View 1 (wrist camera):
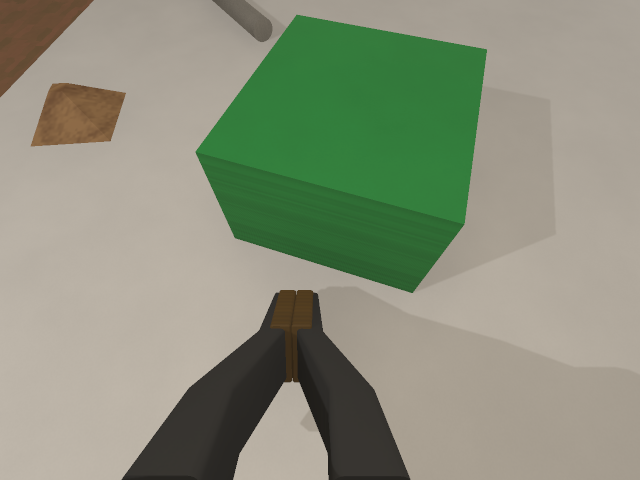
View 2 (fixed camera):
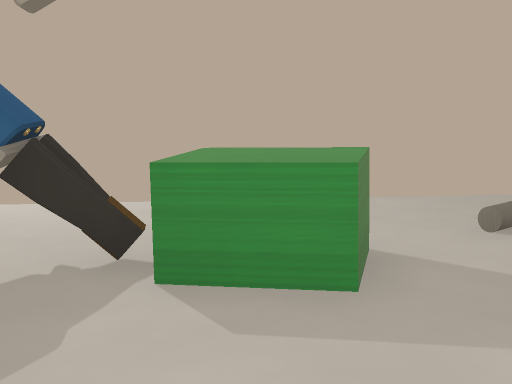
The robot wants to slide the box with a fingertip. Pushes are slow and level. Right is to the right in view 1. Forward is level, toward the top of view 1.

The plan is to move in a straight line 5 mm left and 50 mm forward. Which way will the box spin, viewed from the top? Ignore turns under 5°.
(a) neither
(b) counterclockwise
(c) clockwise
c

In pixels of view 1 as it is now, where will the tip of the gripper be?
(291, 223)

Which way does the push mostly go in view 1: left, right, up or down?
up
